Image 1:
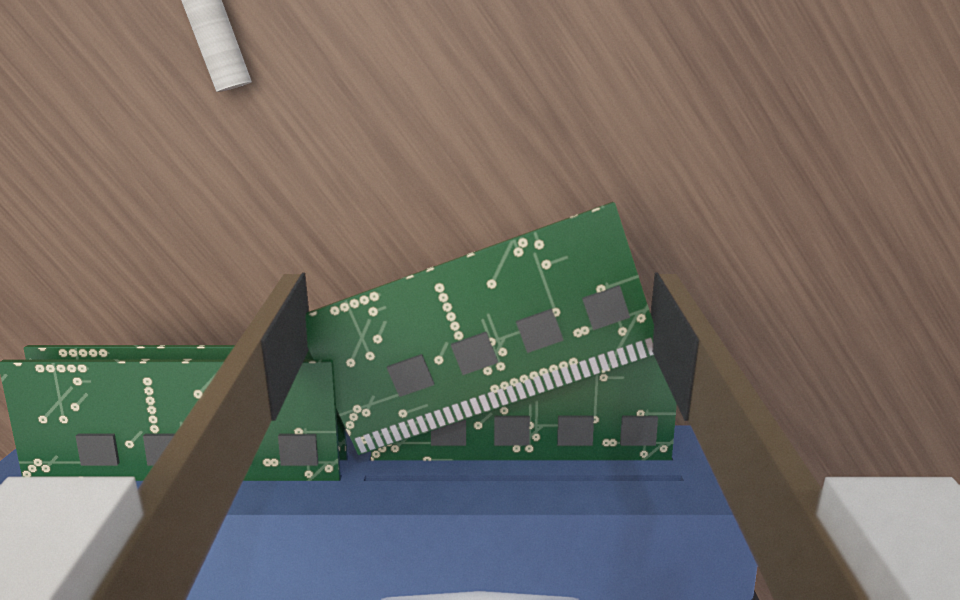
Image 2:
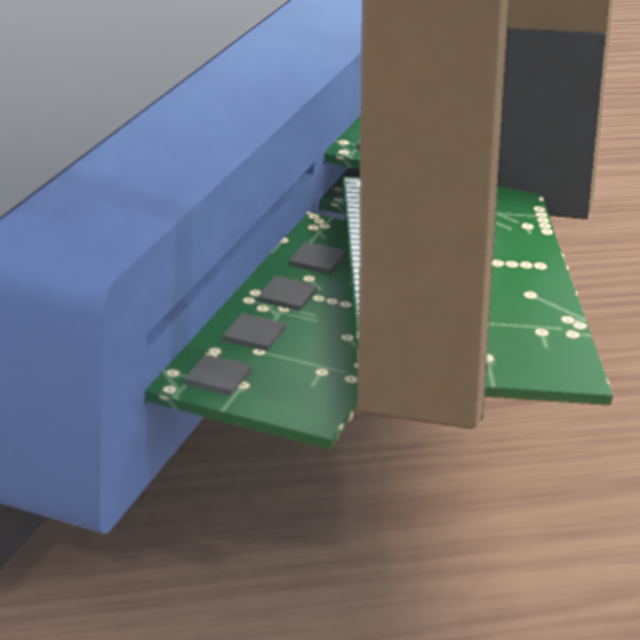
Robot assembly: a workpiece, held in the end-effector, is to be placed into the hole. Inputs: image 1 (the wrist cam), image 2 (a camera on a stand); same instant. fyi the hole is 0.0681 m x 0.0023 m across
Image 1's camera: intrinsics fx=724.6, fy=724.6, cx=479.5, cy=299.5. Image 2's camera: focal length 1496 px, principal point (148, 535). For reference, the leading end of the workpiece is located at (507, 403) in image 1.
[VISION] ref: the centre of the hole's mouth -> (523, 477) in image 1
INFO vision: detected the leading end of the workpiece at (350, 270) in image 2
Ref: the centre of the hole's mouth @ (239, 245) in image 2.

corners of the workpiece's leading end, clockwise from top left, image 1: (365, 450), (655, 352), (656, 354), (364, 453)
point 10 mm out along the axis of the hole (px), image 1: (524, 435)
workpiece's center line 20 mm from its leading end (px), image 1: (473, 318)
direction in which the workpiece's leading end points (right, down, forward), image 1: [0.35, 0.90, 0.27]
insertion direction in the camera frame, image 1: [0.00, 0.96, 0.30]
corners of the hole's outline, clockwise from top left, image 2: (313, 163), (312, 176), (147, 347), (148, 332)
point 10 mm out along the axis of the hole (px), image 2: (302, 259)
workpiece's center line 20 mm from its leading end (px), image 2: (484, 278)
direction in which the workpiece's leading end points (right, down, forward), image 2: [-1.00, -0.07, 0.03]
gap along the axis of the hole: 17 mm
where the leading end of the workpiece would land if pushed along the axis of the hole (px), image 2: (247, 247)
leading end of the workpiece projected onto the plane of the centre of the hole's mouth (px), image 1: (506, 473)

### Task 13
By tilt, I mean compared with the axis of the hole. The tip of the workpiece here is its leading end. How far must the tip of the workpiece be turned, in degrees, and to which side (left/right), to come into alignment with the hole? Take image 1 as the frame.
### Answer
20 degrees, left

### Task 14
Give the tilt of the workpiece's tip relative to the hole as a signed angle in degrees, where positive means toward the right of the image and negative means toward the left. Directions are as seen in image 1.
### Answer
+20°

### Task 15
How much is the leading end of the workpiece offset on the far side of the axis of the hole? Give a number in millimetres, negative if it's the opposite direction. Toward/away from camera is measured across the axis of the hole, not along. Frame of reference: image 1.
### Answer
+2

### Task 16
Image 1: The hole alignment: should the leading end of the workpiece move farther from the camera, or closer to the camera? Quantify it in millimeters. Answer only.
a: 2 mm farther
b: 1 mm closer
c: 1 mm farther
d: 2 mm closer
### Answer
d

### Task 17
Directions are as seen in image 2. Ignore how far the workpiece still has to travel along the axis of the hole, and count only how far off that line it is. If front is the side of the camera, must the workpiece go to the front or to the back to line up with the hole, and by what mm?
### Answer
To the front, 4 mm.

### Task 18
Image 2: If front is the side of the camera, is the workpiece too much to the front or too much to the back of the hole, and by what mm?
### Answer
Too much to the back, 4 mm.

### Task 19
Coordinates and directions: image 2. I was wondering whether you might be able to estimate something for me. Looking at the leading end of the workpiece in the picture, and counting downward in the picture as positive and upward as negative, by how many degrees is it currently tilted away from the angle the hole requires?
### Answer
+8°

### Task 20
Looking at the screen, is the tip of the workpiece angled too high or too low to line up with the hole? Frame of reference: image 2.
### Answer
Too low
